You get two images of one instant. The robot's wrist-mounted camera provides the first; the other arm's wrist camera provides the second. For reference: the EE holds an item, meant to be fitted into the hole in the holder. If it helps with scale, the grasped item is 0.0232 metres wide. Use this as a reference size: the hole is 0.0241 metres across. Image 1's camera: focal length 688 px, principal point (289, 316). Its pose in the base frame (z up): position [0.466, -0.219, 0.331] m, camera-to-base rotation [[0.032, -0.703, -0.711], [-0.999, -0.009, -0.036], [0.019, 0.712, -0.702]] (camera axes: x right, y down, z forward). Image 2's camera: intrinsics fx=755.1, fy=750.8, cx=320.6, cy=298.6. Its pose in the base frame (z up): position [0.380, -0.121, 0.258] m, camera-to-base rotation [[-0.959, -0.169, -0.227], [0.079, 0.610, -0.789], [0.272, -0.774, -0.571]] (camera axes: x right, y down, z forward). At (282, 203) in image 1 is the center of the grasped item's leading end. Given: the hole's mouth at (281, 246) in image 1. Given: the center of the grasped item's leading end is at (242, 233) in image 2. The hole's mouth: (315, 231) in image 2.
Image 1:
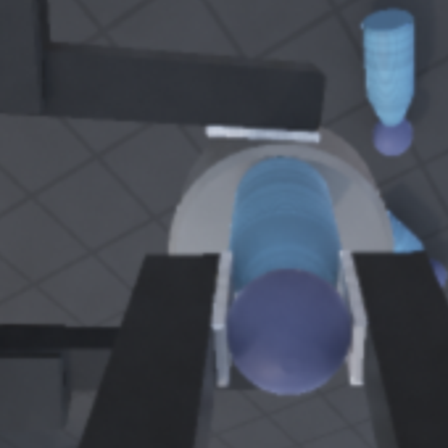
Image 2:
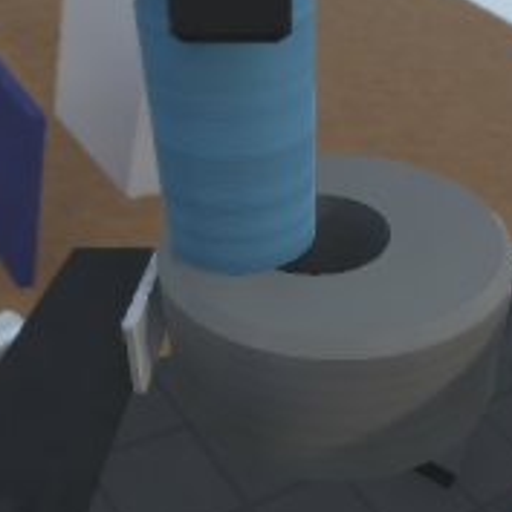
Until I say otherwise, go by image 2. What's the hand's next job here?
Move the item 11.6 mm to the right. Then push it straight in.

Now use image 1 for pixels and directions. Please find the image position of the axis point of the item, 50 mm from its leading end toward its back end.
(287, 301)

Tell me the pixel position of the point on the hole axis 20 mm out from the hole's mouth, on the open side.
(282, 282)

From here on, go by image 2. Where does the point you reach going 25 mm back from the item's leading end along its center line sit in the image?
(230, 81)

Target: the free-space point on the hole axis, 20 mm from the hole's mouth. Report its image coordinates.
(314, 114)

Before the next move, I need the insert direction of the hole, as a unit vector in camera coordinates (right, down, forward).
[0.00, 0.79, 0.61]

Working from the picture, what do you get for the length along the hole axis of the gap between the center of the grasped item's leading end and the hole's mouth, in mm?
0.1 mm

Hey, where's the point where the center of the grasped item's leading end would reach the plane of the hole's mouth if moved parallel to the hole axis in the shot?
(242, 234)

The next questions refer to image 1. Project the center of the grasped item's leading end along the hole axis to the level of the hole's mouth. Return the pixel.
(282, 202)
